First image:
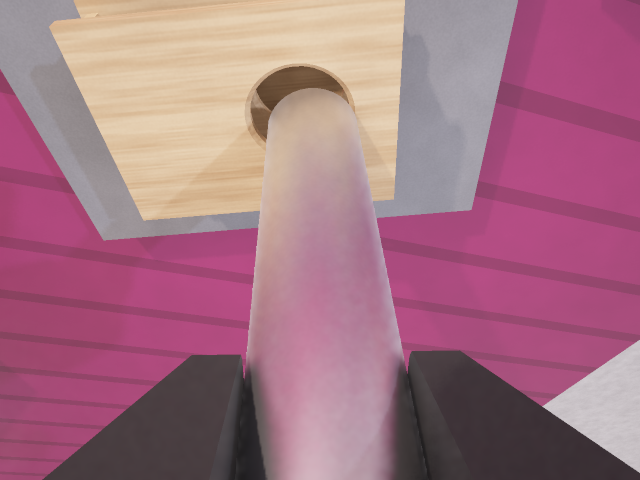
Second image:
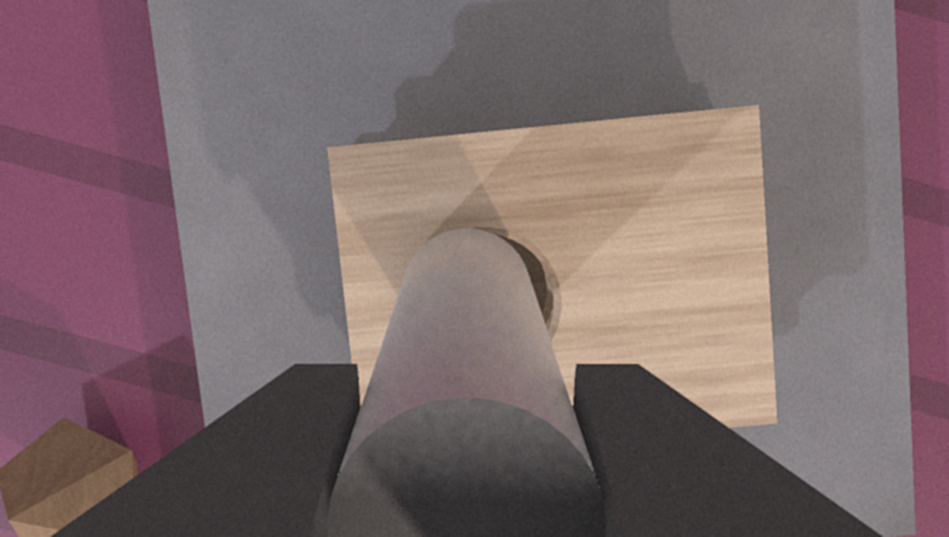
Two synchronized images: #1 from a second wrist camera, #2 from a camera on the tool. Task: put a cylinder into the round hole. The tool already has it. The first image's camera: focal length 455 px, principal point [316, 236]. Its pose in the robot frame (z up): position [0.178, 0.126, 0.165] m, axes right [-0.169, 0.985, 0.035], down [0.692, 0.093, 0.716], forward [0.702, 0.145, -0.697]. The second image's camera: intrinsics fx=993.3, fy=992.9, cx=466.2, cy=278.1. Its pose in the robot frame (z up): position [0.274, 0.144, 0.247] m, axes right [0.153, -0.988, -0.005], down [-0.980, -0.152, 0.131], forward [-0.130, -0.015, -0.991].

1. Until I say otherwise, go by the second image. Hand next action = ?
Swing the cylinder's tail end 3° up in the image, pivoting on its tip. Shift the cylinder 3.4 mm right and 2.9 mm down in the image. Then push it straight in.
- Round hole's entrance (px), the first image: [300, 116]
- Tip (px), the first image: [312, 130]
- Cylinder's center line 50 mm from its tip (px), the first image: [319, 258]
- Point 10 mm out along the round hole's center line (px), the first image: [300, 137]
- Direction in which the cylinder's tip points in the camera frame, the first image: [-0.03, -0.67, 0.74]
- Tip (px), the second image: [466, 291]
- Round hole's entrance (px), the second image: [484, 304]
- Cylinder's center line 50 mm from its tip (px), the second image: [466, 360]
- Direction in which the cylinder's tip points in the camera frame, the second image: [0.00, -0.19, 0.98]
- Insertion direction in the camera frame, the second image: [0.00, -0.13, 0.99]
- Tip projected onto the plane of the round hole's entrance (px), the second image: [466, 289]
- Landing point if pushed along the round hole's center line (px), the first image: [312, 125]
